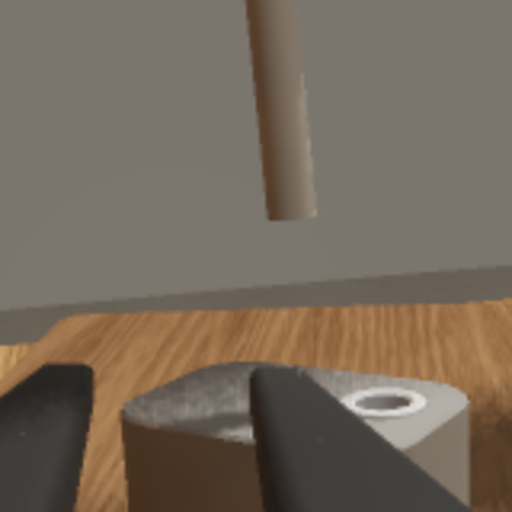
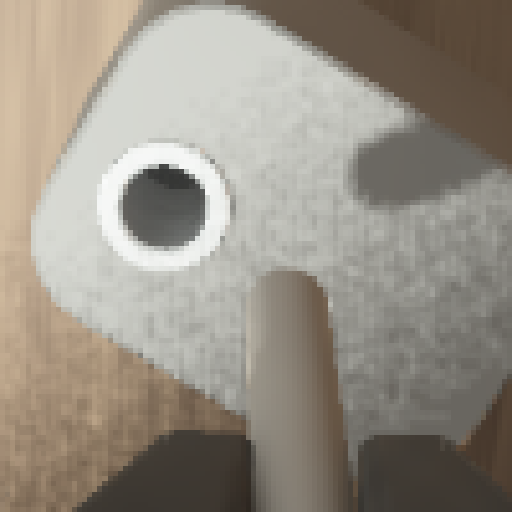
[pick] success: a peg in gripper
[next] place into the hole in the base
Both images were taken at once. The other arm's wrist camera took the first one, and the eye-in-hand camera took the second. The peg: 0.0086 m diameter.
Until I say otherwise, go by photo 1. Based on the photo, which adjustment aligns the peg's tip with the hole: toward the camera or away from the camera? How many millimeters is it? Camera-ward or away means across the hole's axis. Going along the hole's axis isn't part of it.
toward, 1 mm
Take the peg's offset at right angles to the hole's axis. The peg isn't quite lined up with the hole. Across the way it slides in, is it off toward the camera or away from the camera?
away
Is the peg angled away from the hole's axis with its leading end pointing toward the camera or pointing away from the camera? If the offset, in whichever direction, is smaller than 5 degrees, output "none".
none
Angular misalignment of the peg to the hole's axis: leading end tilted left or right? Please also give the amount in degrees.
right, 2 degrees
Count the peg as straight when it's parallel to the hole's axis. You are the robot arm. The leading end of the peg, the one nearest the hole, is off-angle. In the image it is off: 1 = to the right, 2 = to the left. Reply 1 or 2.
1
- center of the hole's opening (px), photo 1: (382, 400)
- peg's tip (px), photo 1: (291, 216)
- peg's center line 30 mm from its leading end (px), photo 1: (275, 44)
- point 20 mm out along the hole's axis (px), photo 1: (379, 291)
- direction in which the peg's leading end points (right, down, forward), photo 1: [0.11, 0.97, 0.23]
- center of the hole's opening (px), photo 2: (164, 208)
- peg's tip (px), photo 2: (286, 308)
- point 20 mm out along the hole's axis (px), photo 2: (152, 255)
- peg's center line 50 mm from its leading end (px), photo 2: (302, 496)
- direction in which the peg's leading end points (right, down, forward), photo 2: [-0.03, -0.35, 0.93]
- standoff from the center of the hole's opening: 34 mm
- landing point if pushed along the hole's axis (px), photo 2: (290, 223)
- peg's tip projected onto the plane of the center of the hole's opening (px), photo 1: (300, 401)
